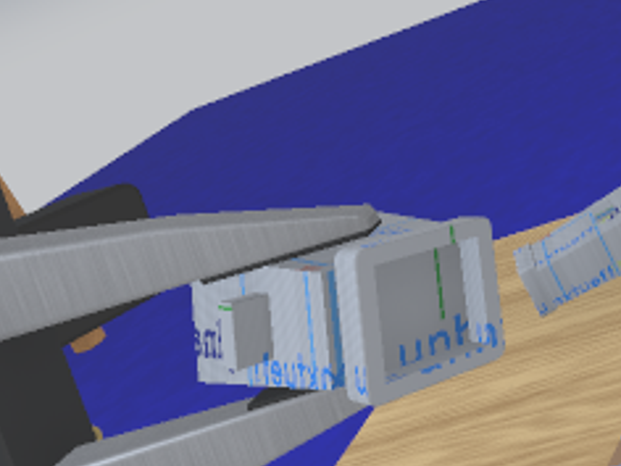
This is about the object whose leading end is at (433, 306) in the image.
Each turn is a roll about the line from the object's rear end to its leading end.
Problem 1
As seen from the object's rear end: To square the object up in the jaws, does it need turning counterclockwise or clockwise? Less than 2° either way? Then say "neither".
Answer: Clockwise
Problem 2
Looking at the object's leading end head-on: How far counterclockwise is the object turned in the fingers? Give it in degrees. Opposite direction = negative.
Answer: -14
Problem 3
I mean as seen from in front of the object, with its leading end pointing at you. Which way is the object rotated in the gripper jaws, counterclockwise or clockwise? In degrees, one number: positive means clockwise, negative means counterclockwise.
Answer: 14
